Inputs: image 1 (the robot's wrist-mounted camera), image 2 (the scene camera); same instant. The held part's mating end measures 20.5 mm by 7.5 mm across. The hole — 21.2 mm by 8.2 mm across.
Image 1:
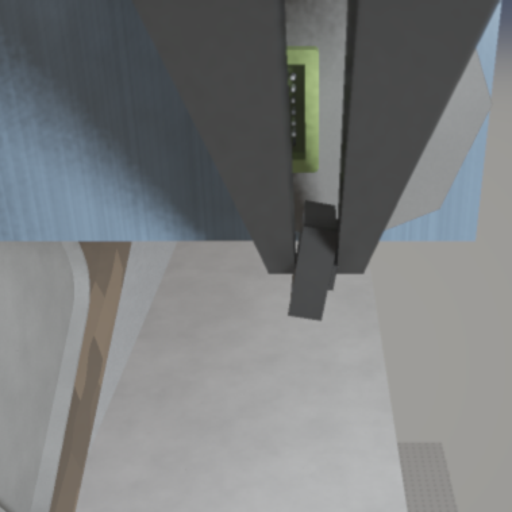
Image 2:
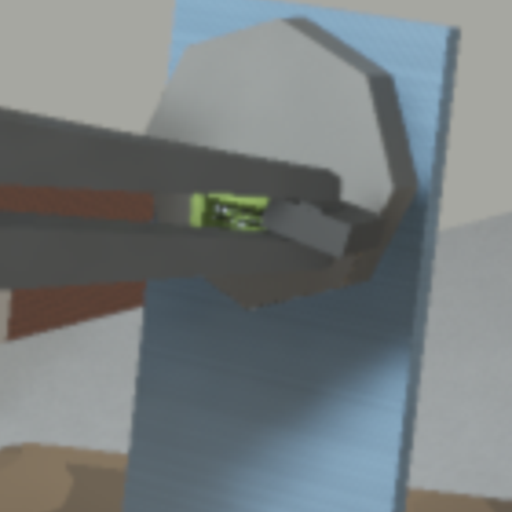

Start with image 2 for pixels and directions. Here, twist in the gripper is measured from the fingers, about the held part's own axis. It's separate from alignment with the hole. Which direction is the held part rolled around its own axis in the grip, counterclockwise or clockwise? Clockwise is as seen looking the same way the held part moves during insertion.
Clockwise
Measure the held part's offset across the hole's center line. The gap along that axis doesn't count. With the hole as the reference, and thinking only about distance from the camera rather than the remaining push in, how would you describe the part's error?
Closer to the camera than the target
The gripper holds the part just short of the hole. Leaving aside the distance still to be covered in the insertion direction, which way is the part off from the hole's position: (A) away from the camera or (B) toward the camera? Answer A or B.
B
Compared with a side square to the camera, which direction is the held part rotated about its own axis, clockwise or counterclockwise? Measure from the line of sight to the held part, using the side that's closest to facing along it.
Clockwise
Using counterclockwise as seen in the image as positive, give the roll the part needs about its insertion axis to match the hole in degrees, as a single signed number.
10
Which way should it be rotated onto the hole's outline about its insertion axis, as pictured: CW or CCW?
CCW
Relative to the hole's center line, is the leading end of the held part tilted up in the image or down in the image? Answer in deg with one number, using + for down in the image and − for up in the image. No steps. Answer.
-1
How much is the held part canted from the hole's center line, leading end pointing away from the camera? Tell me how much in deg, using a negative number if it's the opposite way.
2
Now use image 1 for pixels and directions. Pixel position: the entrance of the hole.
(287, 113)
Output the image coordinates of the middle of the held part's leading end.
(313, 241)
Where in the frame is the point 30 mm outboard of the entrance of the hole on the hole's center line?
(282, 140)
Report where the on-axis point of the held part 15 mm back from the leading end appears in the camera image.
(313, 264)
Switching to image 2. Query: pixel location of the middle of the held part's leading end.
(346, 217)
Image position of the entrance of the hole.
(238, 219)
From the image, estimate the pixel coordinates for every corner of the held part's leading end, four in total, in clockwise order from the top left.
(314, 188), (388, 217), (379, 247), (306, 217)
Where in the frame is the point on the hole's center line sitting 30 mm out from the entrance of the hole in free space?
(171, 230)
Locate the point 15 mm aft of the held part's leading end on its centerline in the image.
(317, 223)
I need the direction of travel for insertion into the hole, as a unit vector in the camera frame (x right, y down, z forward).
[0.46, -0.03, 0.89]
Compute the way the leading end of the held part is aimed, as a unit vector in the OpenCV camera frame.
[0.43, -0.04, 0.90]
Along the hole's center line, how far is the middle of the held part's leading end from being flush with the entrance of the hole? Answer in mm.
1.6 mm
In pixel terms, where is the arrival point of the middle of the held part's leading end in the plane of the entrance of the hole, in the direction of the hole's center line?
(349, 216)
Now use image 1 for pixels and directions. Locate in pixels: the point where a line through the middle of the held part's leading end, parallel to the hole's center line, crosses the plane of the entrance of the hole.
(313, 239)
